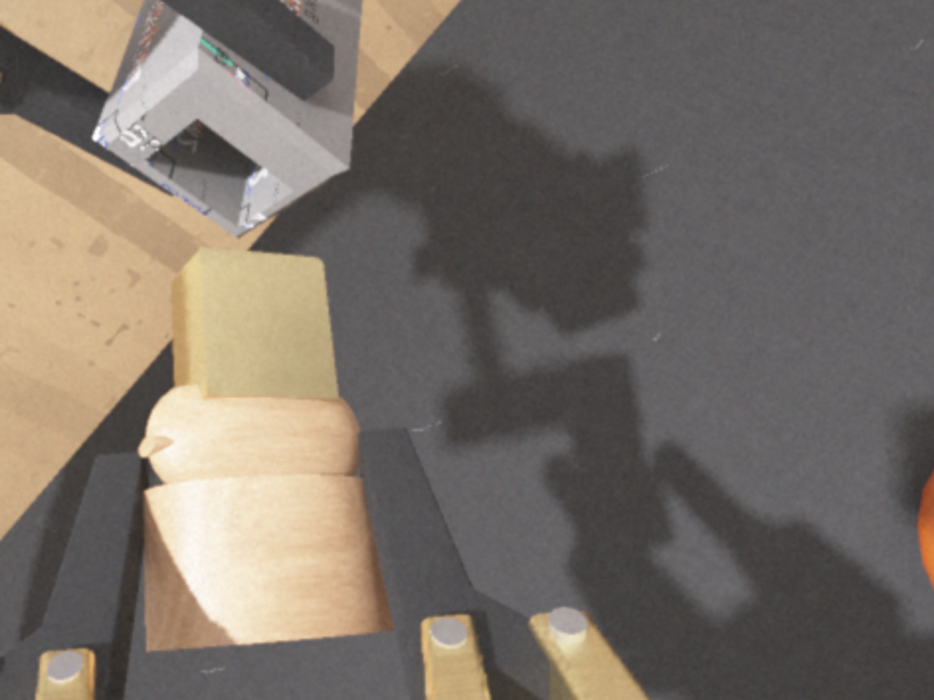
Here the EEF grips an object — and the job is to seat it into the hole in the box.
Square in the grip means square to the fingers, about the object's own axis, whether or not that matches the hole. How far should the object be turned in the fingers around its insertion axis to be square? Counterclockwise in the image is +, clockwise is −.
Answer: 26°
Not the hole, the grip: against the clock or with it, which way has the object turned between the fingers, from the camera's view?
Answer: with
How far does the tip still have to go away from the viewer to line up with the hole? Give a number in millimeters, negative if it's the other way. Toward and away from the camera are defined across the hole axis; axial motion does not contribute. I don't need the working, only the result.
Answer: -8
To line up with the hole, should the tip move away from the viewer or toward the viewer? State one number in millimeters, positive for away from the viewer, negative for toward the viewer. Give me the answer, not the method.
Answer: -8
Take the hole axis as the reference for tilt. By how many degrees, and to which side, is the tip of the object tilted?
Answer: 14° to the left
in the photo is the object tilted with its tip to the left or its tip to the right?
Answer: left
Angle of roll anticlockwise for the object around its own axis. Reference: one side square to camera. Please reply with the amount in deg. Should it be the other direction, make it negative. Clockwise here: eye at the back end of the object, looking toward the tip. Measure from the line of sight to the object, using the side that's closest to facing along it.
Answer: -24
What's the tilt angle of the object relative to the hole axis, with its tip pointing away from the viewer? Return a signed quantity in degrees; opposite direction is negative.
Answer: -16
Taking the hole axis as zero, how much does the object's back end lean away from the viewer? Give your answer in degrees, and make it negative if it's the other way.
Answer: 16
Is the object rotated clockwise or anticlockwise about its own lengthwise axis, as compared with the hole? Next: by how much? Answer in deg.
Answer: Anticlockwise, 19°
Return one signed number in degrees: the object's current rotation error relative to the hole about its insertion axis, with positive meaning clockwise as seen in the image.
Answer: -19
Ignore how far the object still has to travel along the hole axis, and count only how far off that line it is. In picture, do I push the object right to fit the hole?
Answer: No
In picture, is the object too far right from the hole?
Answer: Yes
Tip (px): x=245, y=267
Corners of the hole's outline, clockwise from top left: x=143, y=160, x=197, y=118, x=294, y=191, x=238, y=227
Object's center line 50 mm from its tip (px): x=265, y=529
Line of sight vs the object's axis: 69°
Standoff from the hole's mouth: 16 mm
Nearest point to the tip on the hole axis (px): x=206, y=232
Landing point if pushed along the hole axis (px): x=255, y=210
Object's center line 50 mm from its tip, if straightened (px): x=204, y=503
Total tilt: 21°
